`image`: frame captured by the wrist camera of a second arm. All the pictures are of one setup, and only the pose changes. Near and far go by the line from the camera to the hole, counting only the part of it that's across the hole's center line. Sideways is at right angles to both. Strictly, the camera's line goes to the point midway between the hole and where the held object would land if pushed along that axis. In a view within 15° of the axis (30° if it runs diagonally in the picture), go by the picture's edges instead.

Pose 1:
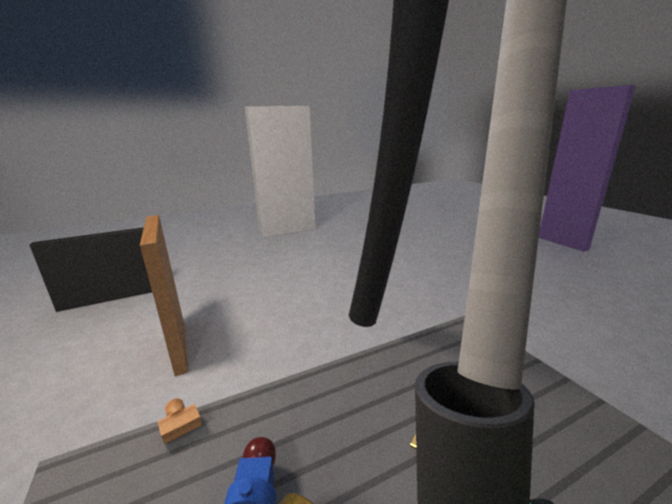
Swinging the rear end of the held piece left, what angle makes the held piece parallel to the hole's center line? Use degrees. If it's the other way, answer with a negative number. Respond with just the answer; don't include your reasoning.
5.9
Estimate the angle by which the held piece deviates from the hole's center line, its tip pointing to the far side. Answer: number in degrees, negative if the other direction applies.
-17.6
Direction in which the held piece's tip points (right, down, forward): [-0.16, 0.99, -0.07]
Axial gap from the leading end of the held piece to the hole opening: 1.8 mm

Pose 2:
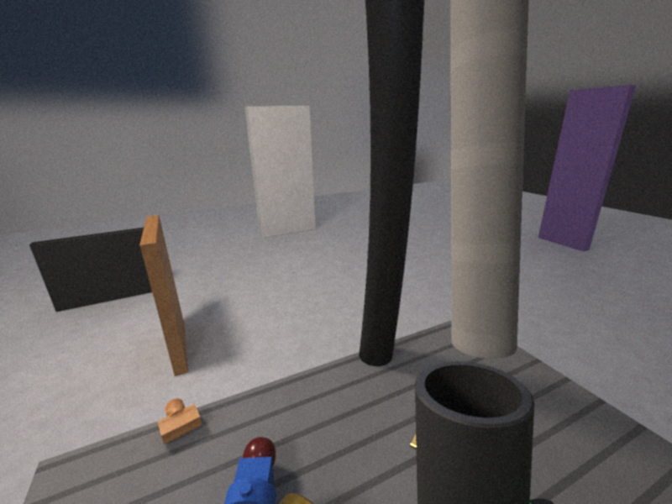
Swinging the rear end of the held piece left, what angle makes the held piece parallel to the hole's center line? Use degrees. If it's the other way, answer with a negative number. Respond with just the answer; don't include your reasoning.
-0.1
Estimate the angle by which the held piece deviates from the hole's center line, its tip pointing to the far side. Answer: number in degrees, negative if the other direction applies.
0.0
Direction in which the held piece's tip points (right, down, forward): [0.06, 0.98, 0.17]
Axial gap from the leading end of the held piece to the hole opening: 8.8 mm

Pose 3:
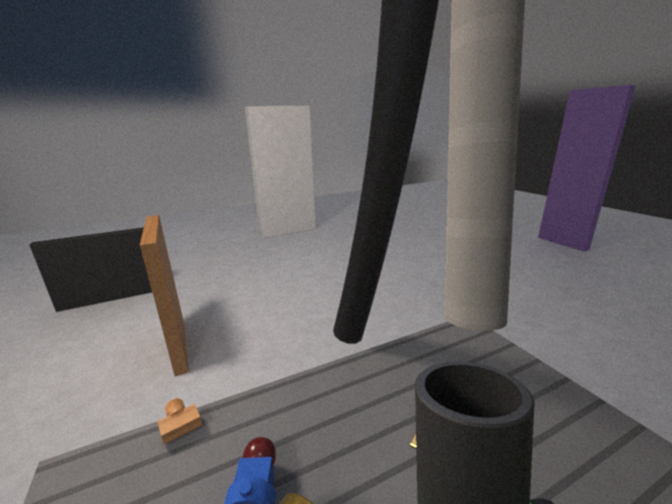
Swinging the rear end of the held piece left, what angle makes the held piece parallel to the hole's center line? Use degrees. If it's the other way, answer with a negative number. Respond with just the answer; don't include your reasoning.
1.3
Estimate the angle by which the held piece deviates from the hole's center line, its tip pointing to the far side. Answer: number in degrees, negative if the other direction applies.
-1.1
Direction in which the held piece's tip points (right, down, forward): [0.03, 0.99, 0.16]
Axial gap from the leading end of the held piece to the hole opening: 12.2 mm

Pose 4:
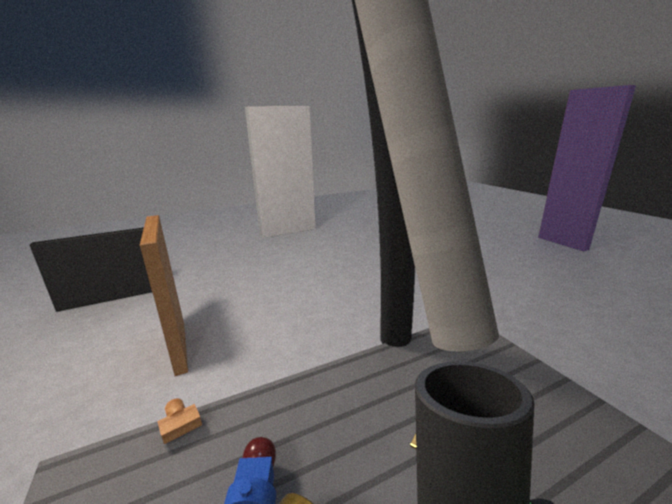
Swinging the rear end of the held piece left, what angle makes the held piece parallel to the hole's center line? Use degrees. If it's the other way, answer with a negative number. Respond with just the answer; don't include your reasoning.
-11.6
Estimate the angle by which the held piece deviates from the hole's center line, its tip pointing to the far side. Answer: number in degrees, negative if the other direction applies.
-1.6
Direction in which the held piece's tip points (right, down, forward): [0.24, 0.97, 0.07]
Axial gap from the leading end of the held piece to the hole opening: 11.4 mm

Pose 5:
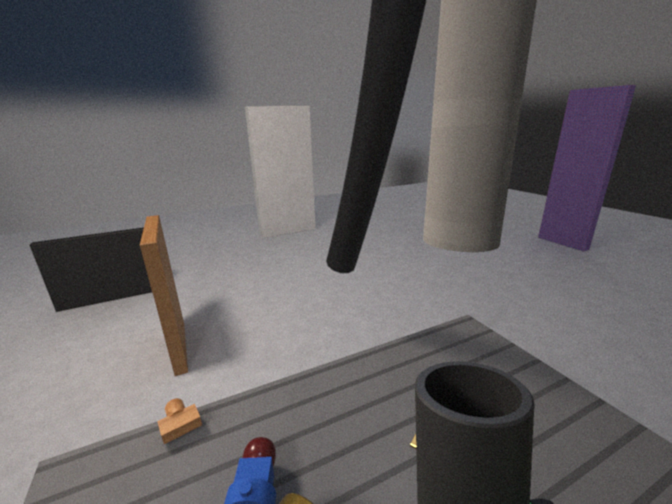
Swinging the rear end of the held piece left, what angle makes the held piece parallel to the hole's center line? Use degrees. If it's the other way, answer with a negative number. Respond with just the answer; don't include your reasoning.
5.6
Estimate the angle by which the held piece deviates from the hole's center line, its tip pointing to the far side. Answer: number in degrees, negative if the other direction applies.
6.5
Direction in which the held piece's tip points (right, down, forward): [0.01, 0.95, 0.31]
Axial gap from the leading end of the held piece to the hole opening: 28.1 mm

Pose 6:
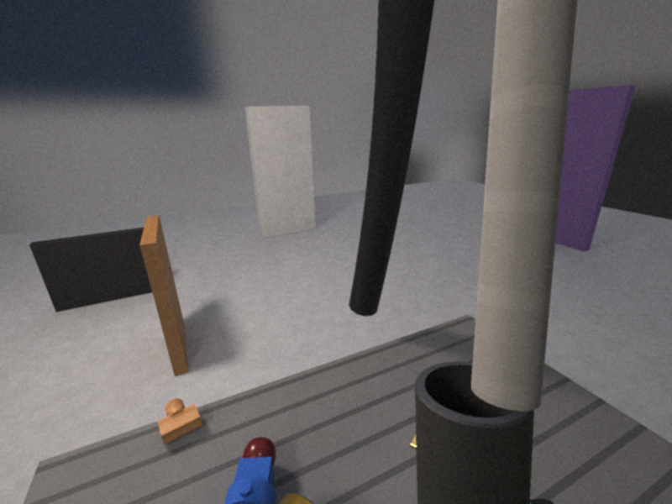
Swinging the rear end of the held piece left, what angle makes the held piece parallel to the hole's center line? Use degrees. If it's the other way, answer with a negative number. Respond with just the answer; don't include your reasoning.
2.7
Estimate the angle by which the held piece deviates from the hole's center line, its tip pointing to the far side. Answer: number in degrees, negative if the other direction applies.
-6.2
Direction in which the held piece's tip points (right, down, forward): [-0.03, 1.00, 0.09]
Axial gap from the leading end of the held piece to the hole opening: 1.5 mm

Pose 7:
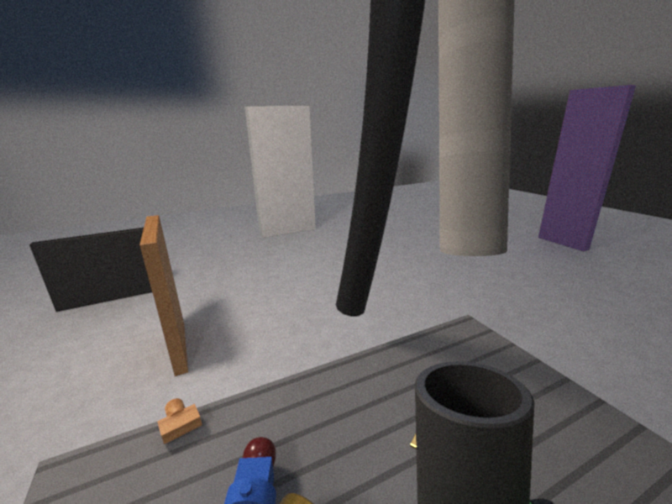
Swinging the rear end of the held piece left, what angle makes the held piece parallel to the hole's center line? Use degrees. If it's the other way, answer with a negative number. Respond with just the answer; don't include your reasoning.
0.0
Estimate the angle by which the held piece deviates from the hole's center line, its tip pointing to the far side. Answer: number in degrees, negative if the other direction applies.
0.0
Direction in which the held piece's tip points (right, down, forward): [0.06, 0.98, 0.17]
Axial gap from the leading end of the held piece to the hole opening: 25.3 mm

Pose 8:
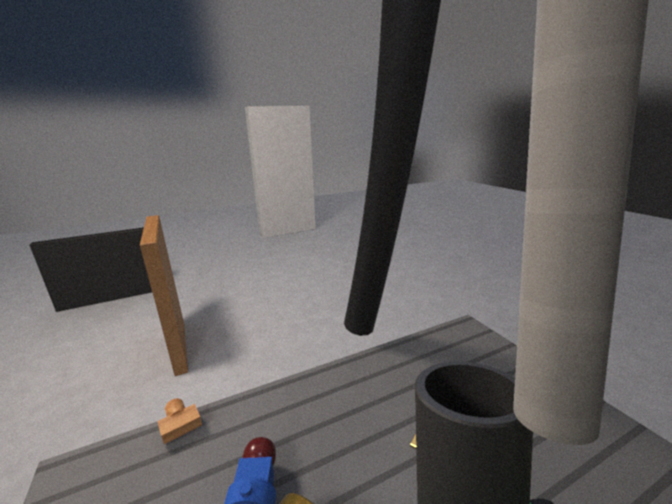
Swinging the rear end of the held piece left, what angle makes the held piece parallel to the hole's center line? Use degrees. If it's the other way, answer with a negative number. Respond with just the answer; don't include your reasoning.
1.0
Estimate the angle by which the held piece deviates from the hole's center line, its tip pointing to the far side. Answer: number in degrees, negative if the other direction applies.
0.2
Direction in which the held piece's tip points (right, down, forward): [0.05, 0.98, 0.18]
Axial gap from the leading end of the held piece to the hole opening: 2.0 mm
